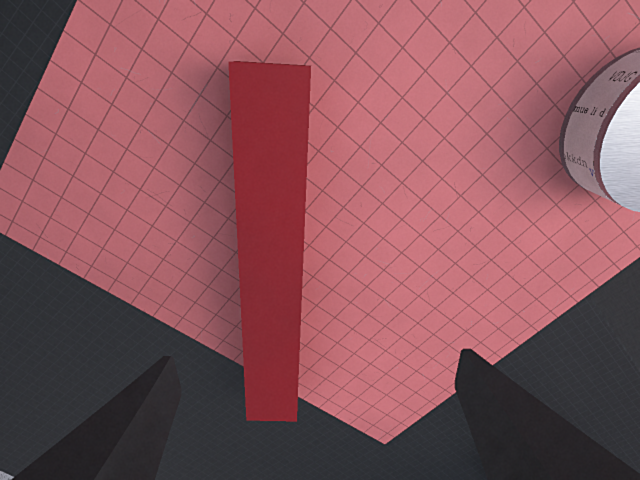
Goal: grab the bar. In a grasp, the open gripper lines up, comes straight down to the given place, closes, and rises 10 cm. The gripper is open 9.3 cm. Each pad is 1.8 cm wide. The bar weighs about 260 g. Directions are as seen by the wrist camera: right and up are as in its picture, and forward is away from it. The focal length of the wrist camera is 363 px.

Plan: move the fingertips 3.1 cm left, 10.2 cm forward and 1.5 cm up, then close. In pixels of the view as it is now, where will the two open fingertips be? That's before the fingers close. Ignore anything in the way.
(192, 287) and (344, 284)

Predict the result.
The fingers miss it, and close on air.
